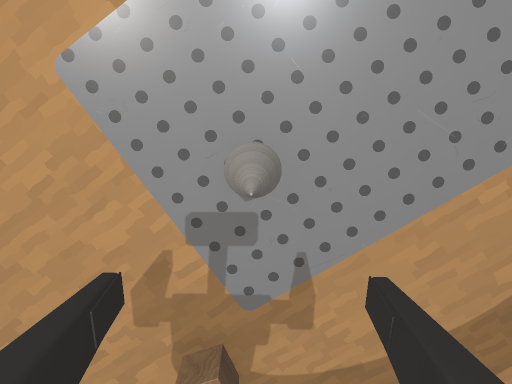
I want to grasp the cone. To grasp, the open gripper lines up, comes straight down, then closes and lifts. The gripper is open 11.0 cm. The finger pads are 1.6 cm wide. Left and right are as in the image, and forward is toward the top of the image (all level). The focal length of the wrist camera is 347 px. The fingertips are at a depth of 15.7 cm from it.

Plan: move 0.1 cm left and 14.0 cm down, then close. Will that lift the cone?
Yes.
